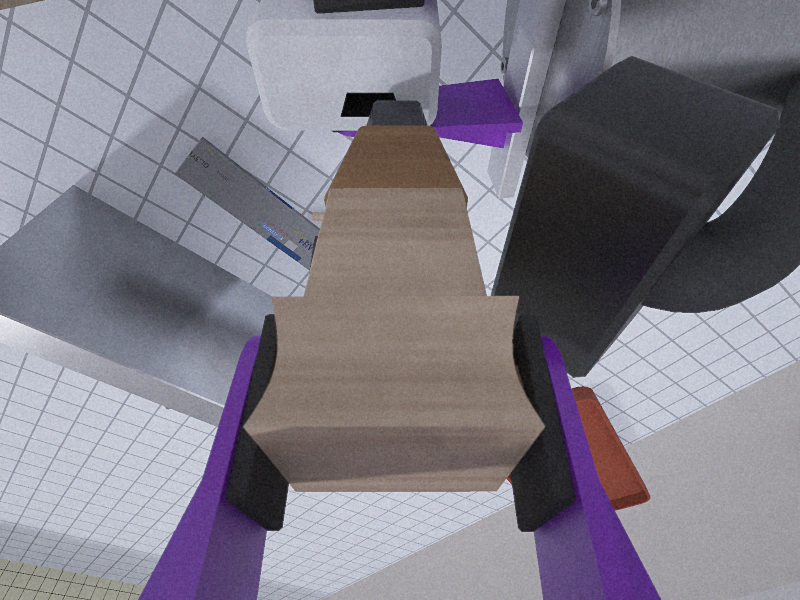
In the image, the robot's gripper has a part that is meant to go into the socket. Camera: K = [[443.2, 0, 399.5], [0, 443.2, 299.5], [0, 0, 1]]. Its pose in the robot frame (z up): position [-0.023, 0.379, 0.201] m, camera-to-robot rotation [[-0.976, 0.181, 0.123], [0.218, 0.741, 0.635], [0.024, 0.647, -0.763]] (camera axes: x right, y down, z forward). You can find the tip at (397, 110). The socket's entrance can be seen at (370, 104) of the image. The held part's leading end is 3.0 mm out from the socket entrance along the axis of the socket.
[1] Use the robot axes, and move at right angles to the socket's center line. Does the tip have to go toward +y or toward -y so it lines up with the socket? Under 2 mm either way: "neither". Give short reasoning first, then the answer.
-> Move to the right ≈ -6.4 mm, along [-0.96, 0.29, 0.01]
Move away from the viewer ≈ 0.8 mm, along [0.28, 0.93, -0.23]
y: -6.4 × 0.29 + 0.8 × 0.93 = -1.1 mm
Final answer: neither

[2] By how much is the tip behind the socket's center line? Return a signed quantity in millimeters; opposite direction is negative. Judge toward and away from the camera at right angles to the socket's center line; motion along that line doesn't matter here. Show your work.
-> Tip at (397, 110), socket at (370, 104)
Gap along the axis ≈ 3.0 mm
Pushed straight in, it lands at (397, 103)
Its miss has a component of 3.1 px toward the viewer
Scale that way ≈ 3.86 px/mm
Offset = 3.1 / 3.86 = 0.8 mm
Final answer: -0.8

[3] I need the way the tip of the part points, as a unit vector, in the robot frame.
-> [-0.07, -0.23, -0.97]

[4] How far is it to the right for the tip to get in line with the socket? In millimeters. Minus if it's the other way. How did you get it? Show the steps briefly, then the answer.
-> Tip at (397, 110), socket at (370, 104)
Gap along the axis ≈ 3.0 mm
Pushed straight in, it lands at (397, 103)
Its miss has a component of 26.3 px to the right
Scale that way ≈ 4.09 px/mm
Offset = 26.3 / 4.09 = 6.4 mm
Final answer: -6.4

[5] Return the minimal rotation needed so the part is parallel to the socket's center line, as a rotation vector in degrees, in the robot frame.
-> [0, 0, 0]

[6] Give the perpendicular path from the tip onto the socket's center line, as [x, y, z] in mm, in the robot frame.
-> [6.4, -1.1, -0.3]

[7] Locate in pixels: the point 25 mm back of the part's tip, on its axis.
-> (396, 177)

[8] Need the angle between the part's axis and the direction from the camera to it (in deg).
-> 31

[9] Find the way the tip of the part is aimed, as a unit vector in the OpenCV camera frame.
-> [0.00, -0.81, 0.59]

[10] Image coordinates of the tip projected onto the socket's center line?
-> (370, 111)
